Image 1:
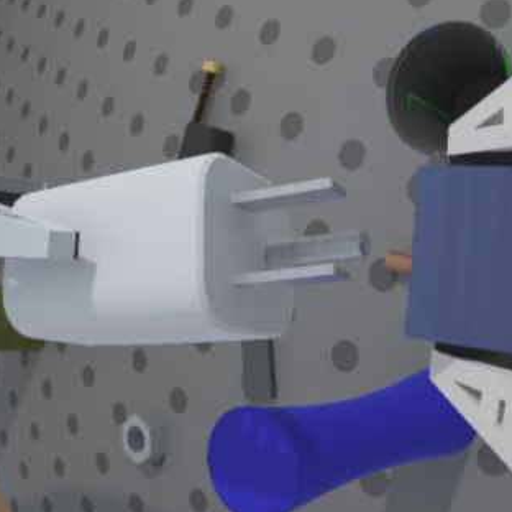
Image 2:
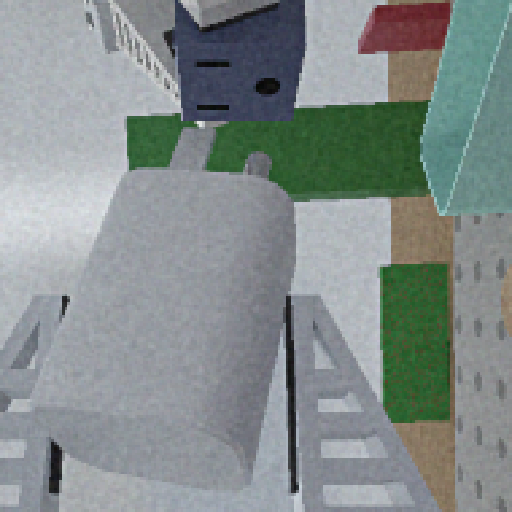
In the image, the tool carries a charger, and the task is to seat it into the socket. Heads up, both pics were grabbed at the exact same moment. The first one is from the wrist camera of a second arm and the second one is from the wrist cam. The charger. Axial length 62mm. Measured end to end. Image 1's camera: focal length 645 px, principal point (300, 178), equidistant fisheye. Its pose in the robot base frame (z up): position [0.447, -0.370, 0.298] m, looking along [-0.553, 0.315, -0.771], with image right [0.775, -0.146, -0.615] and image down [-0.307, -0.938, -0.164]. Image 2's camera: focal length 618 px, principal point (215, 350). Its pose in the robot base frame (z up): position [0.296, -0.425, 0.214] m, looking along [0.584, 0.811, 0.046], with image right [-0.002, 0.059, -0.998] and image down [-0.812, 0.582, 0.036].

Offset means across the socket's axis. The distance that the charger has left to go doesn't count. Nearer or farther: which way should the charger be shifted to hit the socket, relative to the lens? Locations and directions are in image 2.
Nearer
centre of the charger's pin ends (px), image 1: (353, 236)
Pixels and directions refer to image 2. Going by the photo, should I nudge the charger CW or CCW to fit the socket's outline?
Nudge it 9° CW.
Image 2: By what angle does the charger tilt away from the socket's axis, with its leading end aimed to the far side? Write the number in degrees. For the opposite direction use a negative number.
13
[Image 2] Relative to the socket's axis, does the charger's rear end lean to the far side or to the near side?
near side
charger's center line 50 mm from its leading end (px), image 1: (104, 267)
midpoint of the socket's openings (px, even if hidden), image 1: (449, 252)
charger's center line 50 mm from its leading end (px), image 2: (162, 383)
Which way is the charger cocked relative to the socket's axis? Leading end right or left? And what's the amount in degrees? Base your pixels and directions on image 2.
right, 12 deg
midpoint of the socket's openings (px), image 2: (238, 86)
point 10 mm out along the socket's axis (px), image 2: (238, 129)
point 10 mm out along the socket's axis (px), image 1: (388, 247)
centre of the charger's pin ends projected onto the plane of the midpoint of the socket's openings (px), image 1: (445, 243)
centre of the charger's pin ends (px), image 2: (230, 157)
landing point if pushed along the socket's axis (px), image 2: (230, 91)
